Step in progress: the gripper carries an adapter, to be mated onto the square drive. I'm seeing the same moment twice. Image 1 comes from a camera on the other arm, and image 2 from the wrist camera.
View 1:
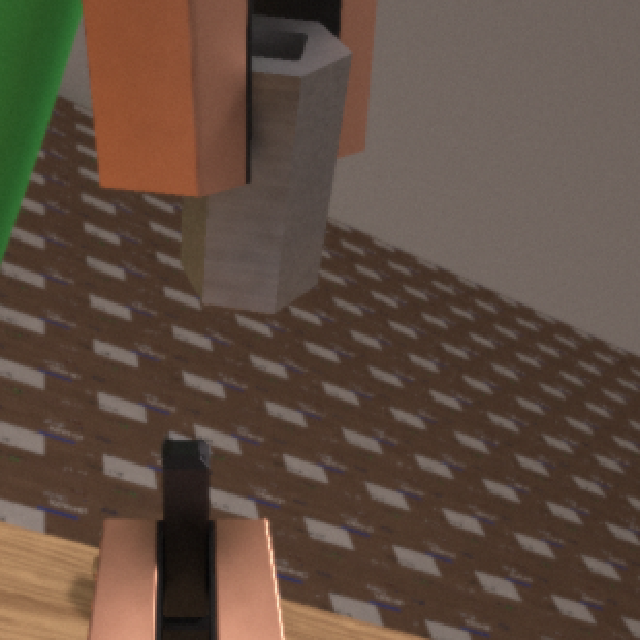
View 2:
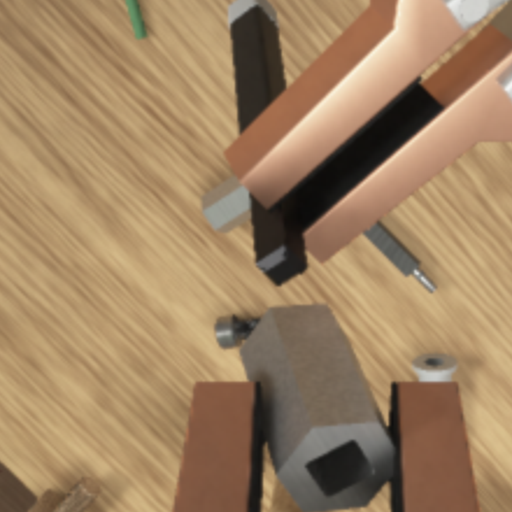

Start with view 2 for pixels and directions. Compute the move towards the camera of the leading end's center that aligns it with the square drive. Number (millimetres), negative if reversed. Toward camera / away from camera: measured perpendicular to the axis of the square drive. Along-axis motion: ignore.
-8.6
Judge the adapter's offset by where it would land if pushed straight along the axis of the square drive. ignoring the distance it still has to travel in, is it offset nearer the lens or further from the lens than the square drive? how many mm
nearer the lens, 8.6 mm
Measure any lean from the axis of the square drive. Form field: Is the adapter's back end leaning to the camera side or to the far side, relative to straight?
The back end leans 7.1° to the camera side.
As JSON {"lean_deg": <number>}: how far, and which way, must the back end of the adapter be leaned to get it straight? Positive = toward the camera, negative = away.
{"lean_deg": -7.1}
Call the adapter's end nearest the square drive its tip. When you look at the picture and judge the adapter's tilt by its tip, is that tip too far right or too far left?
The tip is too far left.
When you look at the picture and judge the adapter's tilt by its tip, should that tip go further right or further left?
The tip should go further right.
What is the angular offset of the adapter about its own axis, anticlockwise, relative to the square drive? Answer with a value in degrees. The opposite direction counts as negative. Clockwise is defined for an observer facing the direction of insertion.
-11.8
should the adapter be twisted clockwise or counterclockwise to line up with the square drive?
counterclockwise
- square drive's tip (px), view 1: (185, 447)
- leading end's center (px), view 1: (248, 276)
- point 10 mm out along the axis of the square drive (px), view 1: (185, 381)
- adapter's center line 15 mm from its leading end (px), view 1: (259, 150)
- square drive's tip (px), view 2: (282, 271)
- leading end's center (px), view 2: (294, 345)
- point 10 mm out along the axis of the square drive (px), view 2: (287, 313)
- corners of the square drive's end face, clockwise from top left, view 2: (259, 270), (285, 253), (305, 273), (279, 289)
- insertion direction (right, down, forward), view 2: [-0.09, -0.71, 0.70]
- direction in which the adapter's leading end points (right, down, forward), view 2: [-0.22, -0.59, 0.78]
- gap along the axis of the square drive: 26.1 mm
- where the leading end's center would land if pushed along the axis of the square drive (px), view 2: (280, 228)
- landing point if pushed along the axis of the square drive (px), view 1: (240, 468)
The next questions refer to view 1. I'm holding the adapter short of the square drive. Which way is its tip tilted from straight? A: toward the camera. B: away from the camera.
B
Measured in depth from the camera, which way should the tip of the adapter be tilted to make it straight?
Toward the camera
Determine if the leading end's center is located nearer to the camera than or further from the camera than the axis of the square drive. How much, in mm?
4.7 mm nearer
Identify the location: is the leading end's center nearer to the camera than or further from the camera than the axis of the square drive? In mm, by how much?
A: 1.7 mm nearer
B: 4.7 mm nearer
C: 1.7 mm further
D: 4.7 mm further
B
